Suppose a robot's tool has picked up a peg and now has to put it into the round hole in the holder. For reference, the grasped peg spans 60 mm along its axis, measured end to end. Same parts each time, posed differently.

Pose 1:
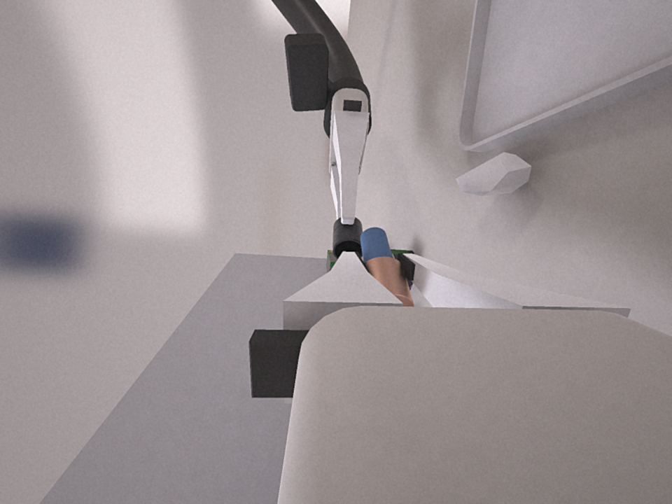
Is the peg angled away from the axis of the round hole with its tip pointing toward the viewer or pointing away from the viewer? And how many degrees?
1° toward
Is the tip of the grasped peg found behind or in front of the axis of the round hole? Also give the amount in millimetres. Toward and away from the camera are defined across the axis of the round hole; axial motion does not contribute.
16 mm in front
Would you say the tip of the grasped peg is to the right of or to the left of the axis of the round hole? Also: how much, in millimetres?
18 mm right

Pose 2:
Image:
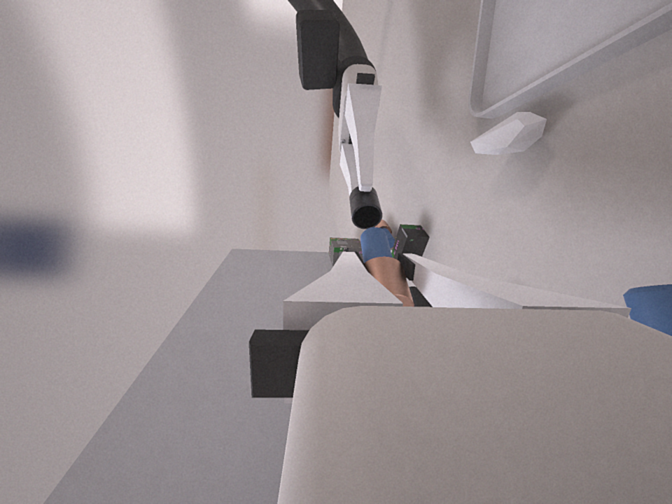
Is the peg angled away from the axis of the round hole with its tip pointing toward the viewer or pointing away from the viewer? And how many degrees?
0°
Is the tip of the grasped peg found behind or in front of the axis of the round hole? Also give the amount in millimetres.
5 mm in front
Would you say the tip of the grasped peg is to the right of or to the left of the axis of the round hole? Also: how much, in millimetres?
2 mm right
